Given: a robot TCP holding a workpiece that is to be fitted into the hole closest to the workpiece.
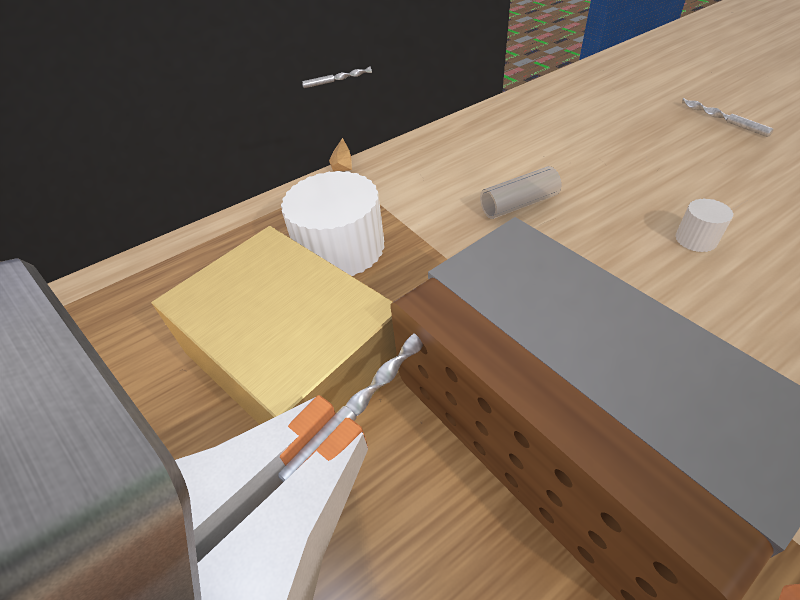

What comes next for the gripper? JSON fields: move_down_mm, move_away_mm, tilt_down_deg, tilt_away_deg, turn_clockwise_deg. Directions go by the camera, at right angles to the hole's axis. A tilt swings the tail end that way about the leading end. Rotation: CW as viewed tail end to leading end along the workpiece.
{"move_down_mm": 2.5, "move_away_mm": 2.5, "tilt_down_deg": -11, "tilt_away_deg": 5, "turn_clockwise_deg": 0}
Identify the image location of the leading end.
(418, 339)
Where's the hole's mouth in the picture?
(421, 347)
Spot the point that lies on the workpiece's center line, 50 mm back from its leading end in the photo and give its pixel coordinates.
(300, 464)
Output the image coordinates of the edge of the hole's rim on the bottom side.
(426, 354)
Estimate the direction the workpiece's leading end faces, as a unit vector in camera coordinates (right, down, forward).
[0.63, -0.61, 0.47]
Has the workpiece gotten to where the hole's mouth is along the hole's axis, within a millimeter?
yes
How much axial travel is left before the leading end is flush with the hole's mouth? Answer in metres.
0.001 m
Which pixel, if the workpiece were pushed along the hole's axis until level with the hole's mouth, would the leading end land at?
(419, 338)
